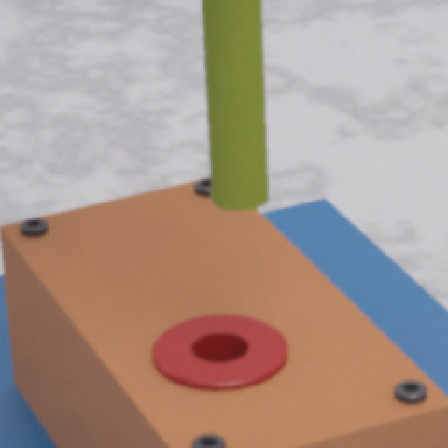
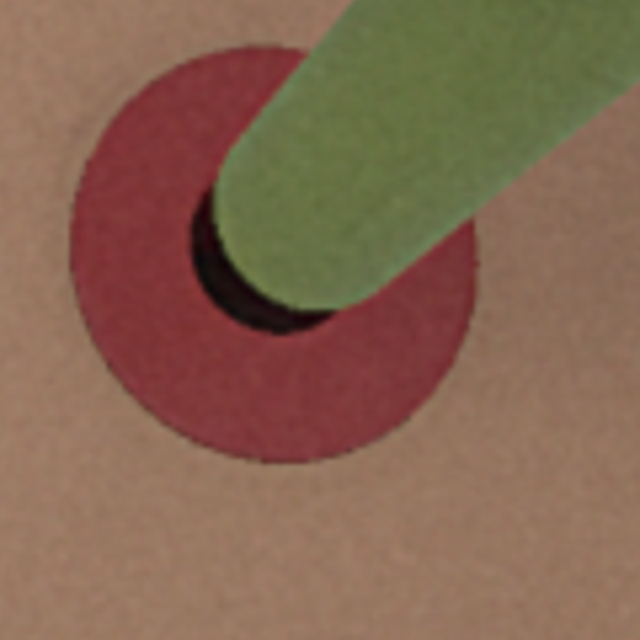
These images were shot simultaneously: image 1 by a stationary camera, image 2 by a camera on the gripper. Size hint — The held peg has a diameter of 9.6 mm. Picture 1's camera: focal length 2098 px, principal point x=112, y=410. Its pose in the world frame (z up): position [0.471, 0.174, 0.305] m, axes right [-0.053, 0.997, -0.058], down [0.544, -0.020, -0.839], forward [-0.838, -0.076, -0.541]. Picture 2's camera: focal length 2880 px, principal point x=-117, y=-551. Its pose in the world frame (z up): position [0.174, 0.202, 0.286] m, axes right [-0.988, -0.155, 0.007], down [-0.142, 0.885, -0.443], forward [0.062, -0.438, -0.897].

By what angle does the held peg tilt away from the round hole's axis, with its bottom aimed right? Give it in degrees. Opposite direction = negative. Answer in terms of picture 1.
1

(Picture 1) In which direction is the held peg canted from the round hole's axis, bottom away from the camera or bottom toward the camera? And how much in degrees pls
toward, 4 deg

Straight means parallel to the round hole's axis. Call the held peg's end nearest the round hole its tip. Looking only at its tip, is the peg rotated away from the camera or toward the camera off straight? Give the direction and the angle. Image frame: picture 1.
Toward the camera, 4°

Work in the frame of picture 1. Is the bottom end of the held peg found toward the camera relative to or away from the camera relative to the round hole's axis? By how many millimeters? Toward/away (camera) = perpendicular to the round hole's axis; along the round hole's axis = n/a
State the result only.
toward, 2 mm

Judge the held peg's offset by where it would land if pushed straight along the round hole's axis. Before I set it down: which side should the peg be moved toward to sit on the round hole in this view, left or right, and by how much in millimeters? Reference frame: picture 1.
Left, 4 millimeters

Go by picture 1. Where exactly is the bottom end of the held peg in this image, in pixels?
x=240, y=199

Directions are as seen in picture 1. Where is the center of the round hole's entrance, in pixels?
x=220, y=347

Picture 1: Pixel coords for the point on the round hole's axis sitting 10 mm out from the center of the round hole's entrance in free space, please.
x=218, y=298

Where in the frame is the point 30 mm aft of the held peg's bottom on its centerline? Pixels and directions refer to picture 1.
x=232, y=27

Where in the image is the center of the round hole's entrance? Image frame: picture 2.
x=275, y=245

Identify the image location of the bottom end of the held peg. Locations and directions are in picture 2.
x=312, y=209

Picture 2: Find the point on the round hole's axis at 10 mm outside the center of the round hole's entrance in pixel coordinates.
x=298, y=210

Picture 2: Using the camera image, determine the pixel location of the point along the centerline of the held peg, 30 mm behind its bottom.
x=472, y=50

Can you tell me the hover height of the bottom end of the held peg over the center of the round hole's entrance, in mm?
30 mm

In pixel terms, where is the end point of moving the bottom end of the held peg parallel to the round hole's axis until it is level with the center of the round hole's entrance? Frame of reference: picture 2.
x=240, y=315

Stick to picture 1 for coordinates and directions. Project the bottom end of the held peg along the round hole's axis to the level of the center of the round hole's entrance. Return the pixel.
x=244, y=352

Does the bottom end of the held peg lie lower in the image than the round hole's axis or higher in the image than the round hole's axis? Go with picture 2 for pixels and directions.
lower

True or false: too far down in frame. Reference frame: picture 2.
True
